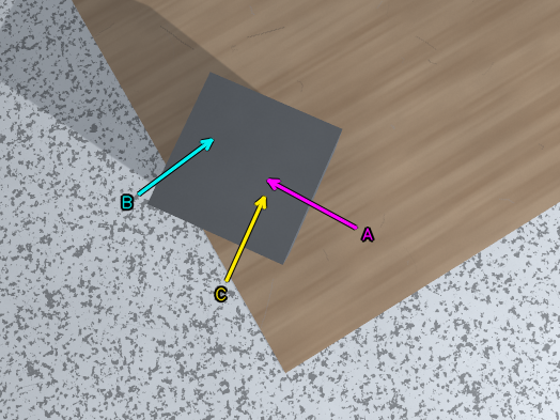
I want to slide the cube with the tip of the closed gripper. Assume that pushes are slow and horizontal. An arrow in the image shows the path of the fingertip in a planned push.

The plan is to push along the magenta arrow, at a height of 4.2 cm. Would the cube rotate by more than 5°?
No
